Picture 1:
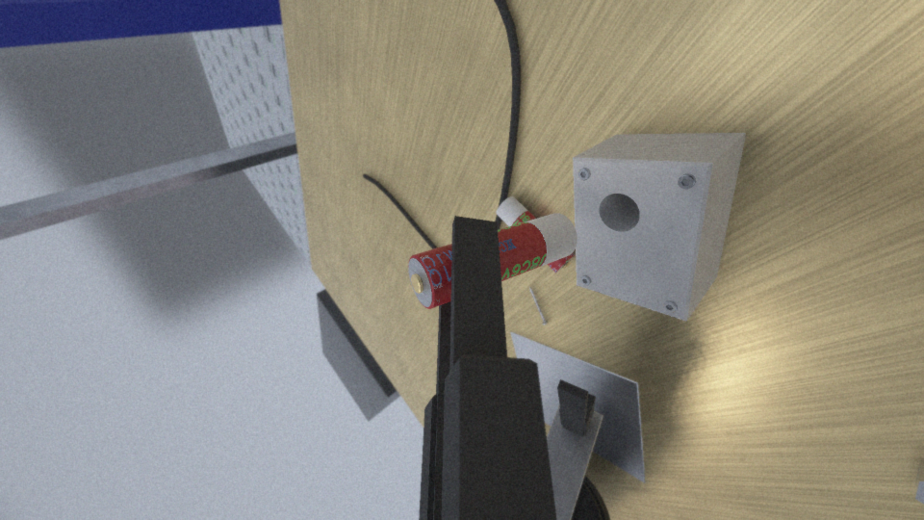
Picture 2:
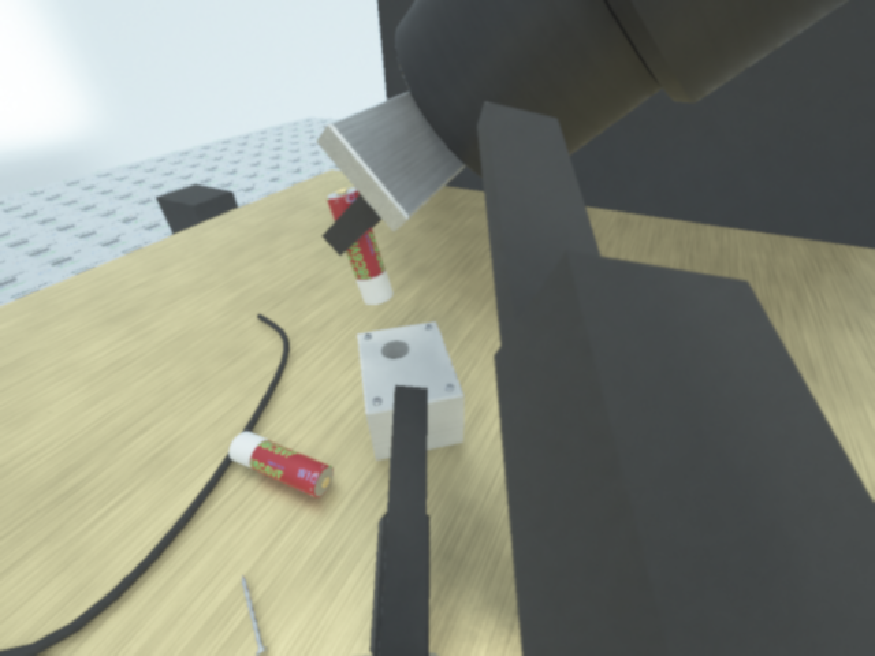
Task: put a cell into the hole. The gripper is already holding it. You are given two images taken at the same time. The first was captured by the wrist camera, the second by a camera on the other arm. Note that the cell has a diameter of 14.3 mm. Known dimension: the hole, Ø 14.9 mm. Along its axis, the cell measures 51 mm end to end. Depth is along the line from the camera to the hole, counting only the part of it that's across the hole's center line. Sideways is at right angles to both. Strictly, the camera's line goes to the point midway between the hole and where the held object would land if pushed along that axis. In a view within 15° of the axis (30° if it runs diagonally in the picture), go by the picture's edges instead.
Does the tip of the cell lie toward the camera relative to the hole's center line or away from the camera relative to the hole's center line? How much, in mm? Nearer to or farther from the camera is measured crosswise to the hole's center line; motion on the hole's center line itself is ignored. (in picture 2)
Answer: 3.8 mm away
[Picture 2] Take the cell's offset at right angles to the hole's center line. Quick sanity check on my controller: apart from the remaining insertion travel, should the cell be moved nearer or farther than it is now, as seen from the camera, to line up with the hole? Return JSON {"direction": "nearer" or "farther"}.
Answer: {"direction": "nearer"}
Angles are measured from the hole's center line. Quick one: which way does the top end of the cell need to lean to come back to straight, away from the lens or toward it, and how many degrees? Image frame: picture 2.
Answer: Toward the lens, 8°
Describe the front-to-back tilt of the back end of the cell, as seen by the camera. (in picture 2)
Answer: Leaning away from the camera
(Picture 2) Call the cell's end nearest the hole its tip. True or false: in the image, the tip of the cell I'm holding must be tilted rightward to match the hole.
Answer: False
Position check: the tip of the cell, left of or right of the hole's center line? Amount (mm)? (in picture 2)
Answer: 4.6 mm left
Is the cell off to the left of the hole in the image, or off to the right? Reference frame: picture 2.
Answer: It's off to the left.
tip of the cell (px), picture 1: (560, 234)
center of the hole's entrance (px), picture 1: (618, 212)
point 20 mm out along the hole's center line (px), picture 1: (589, 235)
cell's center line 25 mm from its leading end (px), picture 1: (498, 255)
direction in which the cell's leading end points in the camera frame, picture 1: [0.84, -0.27, 0.47]
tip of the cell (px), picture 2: (378, 297)
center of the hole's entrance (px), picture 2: (395, 349)
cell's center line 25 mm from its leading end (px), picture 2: (362, 249)
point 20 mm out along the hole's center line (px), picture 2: (391, 318)
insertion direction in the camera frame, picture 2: [0.03, 0.79, 0.61]
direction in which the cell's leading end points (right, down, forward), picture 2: [0.23, 0.83, 0.52]
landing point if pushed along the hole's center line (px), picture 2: (385, 346)
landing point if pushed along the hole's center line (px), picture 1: (606, 201)
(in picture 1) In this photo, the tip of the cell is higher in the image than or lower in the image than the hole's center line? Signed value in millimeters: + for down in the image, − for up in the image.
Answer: -6.0
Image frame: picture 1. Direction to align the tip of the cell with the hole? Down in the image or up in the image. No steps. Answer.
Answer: down
